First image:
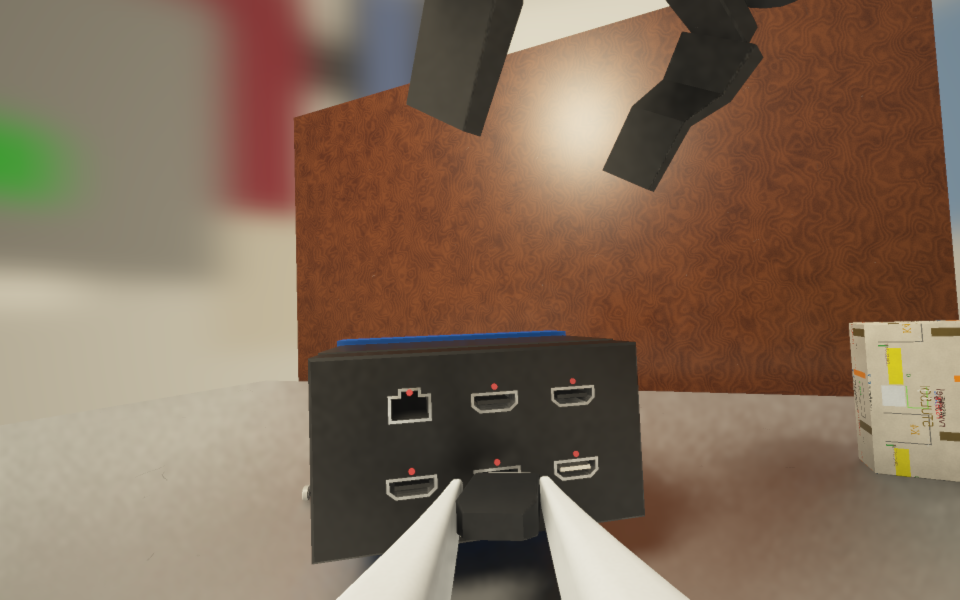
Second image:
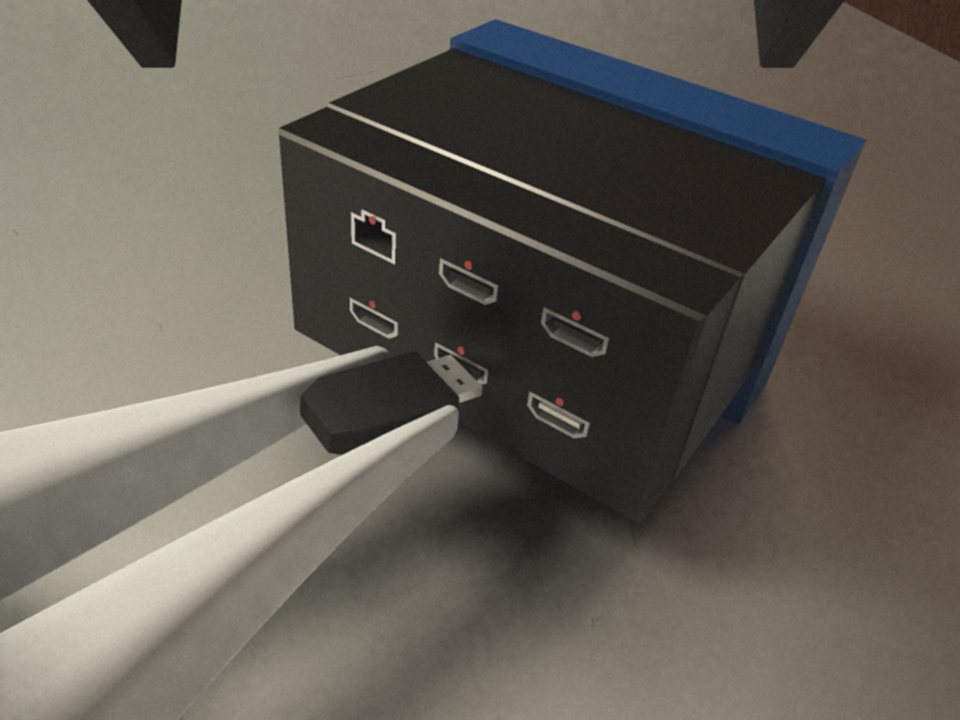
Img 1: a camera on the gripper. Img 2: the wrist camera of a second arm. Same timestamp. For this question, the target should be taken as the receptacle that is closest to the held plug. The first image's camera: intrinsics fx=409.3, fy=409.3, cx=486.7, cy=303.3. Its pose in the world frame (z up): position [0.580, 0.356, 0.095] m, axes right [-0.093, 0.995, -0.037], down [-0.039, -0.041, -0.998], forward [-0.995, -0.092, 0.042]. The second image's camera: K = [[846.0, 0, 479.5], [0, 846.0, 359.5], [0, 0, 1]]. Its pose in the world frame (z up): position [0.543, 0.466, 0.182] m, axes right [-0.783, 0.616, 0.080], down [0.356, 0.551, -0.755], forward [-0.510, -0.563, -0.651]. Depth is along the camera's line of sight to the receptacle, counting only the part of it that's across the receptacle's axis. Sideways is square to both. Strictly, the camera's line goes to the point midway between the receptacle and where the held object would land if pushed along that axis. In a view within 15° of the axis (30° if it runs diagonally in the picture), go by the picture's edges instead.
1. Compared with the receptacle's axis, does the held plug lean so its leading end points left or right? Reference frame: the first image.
right
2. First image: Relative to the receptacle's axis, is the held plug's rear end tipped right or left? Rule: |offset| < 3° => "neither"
left
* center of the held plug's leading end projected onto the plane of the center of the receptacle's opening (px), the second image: [472, 372]
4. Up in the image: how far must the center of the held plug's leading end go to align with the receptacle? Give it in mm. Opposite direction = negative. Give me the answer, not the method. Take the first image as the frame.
0
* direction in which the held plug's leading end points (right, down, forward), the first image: [0.15, 0.15, 0.98]
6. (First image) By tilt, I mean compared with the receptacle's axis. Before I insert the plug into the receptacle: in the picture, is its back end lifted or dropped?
Lifted
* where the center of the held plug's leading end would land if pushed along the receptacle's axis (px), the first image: [508, 476]
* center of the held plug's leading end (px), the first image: [509, 479]
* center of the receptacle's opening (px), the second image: [460, 366]
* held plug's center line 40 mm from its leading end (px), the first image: [493, 525]
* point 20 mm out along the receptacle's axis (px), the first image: [513, 503]
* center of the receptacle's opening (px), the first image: [497, 477]
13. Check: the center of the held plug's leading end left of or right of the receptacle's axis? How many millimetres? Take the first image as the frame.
right, 4 mm
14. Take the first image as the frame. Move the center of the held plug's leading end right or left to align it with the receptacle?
left
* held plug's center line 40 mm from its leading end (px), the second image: [318, 422]
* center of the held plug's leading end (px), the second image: [465, 377]
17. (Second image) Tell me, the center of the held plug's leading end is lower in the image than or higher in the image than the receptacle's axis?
lower
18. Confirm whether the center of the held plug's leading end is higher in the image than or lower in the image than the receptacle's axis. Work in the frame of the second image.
lower
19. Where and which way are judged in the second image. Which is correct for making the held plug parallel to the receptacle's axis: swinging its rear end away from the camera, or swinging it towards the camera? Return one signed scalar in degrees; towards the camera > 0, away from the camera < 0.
5
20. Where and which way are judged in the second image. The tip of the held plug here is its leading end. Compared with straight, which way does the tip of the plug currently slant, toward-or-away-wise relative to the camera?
Toward the camera
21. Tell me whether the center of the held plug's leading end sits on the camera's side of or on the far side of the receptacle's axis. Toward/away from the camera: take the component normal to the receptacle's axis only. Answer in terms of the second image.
camera's side
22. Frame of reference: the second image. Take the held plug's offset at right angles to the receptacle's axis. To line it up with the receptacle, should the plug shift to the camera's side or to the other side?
the other side
